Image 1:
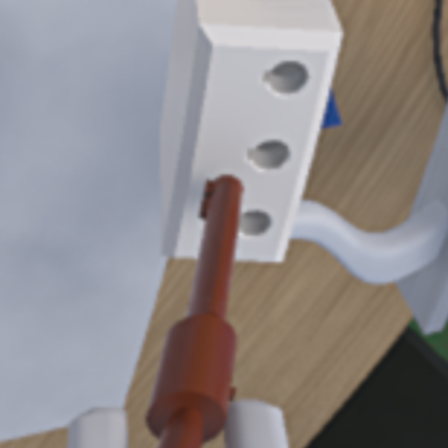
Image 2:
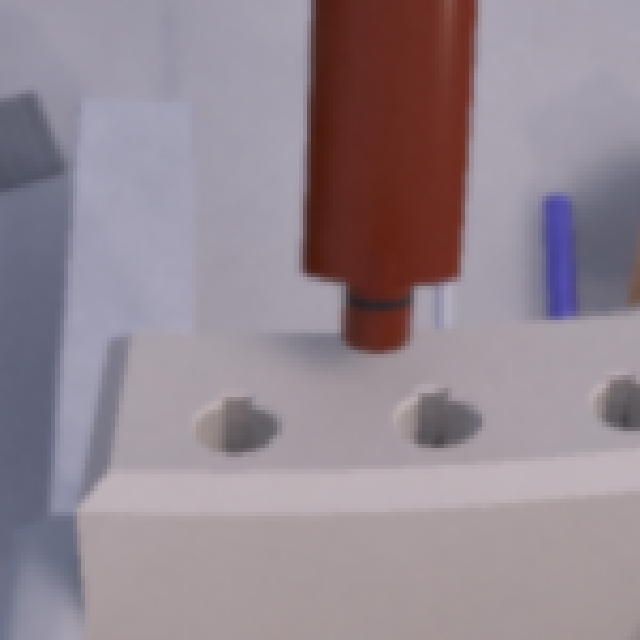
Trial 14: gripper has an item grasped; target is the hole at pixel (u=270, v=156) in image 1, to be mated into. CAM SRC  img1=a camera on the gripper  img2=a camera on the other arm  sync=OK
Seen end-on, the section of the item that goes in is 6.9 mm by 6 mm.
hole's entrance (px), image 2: (437, 419)
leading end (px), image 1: (227, 187)

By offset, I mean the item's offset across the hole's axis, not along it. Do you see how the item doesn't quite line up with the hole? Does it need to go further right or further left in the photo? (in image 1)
It needs to go further right.

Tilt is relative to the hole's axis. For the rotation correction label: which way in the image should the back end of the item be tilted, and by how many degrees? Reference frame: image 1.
Right, 8°

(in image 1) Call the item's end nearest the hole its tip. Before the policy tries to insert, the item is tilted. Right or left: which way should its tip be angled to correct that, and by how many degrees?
Left, 8 degrees
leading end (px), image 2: (375, 338)

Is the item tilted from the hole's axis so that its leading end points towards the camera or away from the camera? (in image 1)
away

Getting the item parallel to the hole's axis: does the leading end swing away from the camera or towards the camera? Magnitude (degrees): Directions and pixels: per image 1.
towards, 5 deg
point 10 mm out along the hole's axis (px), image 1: (276, 193)

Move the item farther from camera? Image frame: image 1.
No
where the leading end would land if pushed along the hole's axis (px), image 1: (225, 174)
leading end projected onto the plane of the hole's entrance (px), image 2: (373, 371)
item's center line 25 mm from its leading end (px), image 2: (392, 55)
